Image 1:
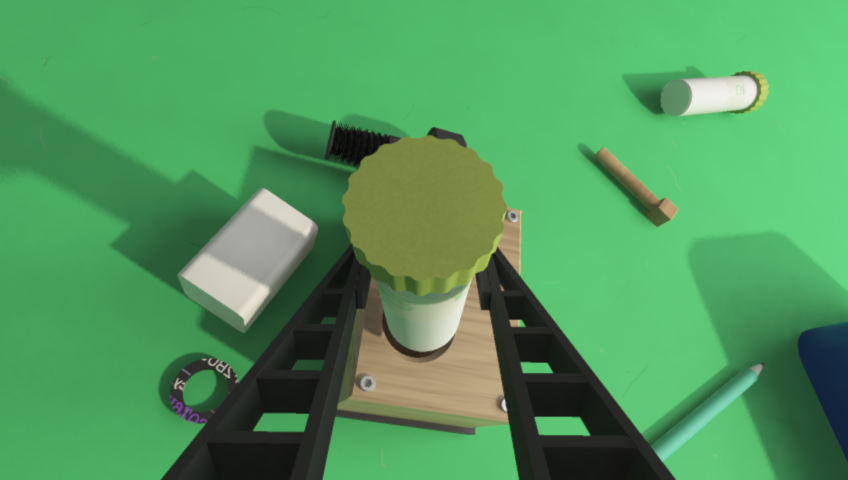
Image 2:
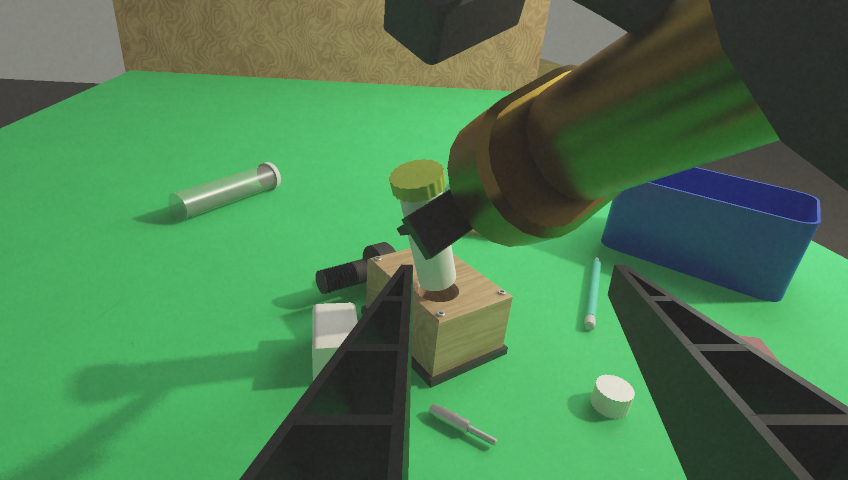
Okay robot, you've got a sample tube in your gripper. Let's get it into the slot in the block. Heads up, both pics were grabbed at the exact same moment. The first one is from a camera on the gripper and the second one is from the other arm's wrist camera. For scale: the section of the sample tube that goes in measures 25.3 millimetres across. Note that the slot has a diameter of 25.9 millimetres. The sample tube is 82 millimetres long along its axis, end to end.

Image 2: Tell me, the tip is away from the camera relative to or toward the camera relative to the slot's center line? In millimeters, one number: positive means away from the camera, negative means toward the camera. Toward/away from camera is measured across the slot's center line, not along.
-0.9
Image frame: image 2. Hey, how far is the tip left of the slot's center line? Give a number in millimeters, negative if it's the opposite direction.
0.6
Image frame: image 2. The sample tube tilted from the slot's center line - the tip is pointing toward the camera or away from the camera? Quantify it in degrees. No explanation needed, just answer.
away, 13.0°
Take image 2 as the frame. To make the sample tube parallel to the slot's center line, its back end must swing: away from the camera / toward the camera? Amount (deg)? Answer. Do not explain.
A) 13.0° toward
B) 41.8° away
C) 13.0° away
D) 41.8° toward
C
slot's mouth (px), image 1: (417, 321)
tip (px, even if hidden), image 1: (423, 315)
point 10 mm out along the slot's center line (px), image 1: (426, 314)
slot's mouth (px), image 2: (437, 289)
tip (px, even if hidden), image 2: (437, 278)
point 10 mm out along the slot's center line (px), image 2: (438, 276)
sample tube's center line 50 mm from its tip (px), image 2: (425, 218)
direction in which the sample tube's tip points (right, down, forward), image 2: [0.16, 0.77, 0.61]
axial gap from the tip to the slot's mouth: 8.9 mm
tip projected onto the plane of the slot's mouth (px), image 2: (436, 290)
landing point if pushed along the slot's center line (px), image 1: (415, 321)
